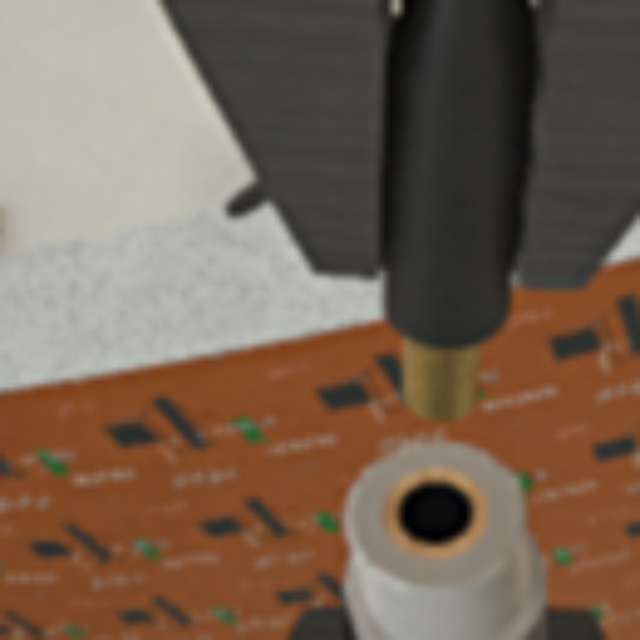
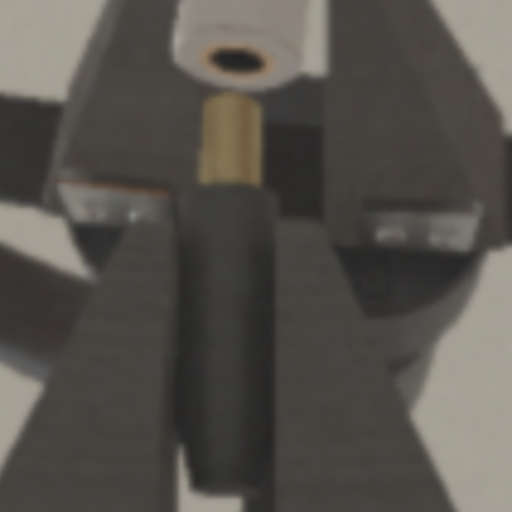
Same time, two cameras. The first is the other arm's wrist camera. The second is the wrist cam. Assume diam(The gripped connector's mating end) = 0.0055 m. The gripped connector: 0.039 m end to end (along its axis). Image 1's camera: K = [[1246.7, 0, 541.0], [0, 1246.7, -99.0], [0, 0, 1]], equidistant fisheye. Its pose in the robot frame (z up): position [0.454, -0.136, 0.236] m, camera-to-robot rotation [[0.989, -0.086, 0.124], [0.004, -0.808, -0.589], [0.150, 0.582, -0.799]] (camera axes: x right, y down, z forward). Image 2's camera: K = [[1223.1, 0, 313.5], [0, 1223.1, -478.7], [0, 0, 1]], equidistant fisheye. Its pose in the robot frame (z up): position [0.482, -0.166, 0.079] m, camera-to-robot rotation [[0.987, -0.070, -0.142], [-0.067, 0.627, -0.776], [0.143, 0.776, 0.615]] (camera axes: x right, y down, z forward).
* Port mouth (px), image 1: (435, 512)
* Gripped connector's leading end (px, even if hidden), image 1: (440, 398)
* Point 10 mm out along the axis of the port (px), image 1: (425, 444)
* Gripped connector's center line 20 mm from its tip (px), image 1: (452, 205)
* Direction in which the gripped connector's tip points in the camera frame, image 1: [-0.09, 0.86, 0.50]
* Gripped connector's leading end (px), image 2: (232, 101)
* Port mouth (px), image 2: (237, 61)
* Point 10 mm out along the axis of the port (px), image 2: (225, 145)
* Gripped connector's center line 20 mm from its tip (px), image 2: (228, 288)
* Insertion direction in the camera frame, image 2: [0.07, -0.58, 0.81]
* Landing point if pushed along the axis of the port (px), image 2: (240, 35)
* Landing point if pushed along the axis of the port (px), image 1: (446, 452)
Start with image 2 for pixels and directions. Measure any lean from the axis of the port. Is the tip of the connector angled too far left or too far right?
Too far left
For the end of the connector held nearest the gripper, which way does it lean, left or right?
right
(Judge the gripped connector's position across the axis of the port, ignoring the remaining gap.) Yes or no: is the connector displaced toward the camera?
Yes
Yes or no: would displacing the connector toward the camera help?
No
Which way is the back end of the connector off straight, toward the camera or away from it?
Toward the camera, by 4°.
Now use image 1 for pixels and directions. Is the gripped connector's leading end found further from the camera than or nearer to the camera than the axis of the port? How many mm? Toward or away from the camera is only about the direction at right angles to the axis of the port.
5.4 mm further
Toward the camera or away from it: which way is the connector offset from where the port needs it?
Away
